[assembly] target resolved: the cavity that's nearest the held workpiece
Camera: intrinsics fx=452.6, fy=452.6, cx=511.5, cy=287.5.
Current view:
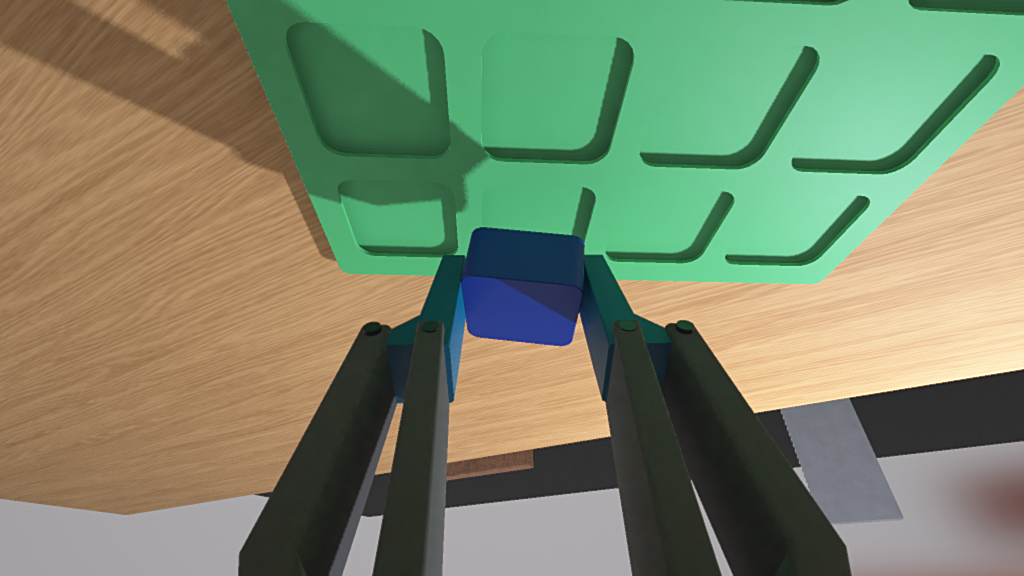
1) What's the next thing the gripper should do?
Swing the held workpiece's tail end 7° right, pivoting on its leading end. Twist it 3° clockwise, as seen from its tail end. Move the held workpiece 4.3 mm right and 6.3 mm away from the camera. Then slide it straight in.
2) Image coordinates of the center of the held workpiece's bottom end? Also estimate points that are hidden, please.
[526, 266]
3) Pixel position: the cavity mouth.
[535, 226]
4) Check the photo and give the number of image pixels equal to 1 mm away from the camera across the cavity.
1.7
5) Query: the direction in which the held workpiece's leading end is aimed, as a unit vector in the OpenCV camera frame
[0.12, -0.80, 0.58]
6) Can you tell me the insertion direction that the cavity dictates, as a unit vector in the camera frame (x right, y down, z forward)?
[-0.01, -0.82, 0.58]
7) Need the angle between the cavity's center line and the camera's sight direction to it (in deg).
47°
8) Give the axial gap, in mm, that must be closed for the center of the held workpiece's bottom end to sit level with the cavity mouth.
25.8 mm
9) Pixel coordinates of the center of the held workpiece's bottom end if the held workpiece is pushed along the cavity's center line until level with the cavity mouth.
[524, 216]
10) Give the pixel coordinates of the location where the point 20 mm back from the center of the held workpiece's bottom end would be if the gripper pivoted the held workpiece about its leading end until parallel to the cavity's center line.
[527, 312]
